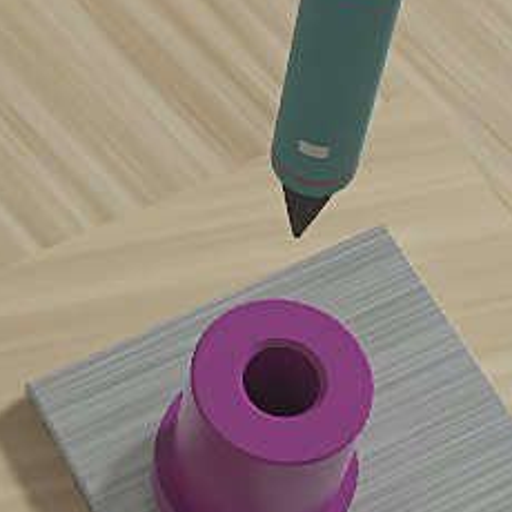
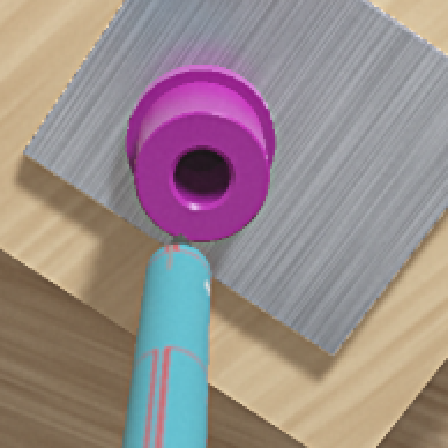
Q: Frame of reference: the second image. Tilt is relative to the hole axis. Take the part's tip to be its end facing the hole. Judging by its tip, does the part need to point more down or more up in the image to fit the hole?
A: down

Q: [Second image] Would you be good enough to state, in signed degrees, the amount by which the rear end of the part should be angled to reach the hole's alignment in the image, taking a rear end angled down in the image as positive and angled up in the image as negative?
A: -2°

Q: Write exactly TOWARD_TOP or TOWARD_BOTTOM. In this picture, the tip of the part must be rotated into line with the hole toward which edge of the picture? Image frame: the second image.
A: TOWARD_BOTTOM

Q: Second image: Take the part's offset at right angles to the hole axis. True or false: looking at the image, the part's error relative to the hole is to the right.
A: False

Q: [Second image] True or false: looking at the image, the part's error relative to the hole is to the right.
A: False
